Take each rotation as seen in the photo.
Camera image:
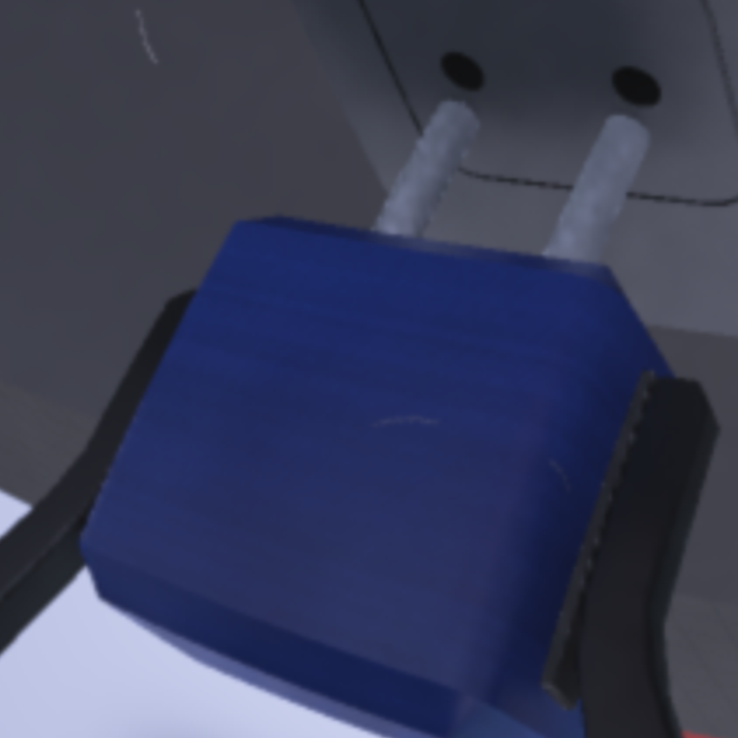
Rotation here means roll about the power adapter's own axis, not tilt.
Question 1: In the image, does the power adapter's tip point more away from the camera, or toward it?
away
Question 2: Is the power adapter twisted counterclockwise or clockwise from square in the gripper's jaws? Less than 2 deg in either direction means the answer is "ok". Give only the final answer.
counterclockwise
